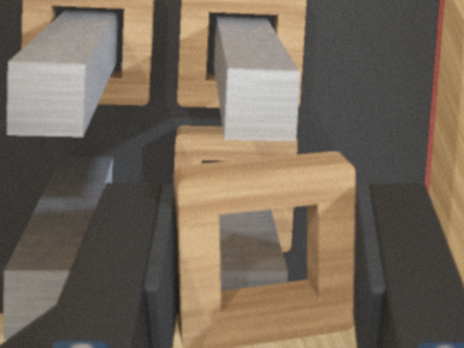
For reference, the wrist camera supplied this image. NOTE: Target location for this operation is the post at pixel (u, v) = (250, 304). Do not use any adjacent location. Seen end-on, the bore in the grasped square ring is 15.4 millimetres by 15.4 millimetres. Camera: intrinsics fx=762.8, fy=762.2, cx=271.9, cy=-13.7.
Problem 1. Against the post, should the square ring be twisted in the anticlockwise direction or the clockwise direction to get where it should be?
clockwise
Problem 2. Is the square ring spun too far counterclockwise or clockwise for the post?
Counterclockwise
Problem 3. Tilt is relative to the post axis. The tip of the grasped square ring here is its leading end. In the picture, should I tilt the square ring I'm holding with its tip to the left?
No
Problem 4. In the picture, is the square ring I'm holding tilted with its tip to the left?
Yes
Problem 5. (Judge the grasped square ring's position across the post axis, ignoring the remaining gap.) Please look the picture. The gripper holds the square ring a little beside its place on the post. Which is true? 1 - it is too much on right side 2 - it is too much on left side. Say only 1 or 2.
1
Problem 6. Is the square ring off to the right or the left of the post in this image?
The right
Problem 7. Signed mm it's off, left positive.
-3.4 mm
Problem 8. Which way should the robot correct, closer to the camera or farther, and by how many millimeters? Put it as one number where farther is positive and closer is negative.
+11.5 mm
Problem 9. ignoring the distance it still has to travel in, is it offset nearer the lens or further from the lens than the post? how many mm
nearer the lens, 11.5 mm
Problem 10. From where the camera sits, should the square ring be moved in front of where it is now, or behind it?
behind
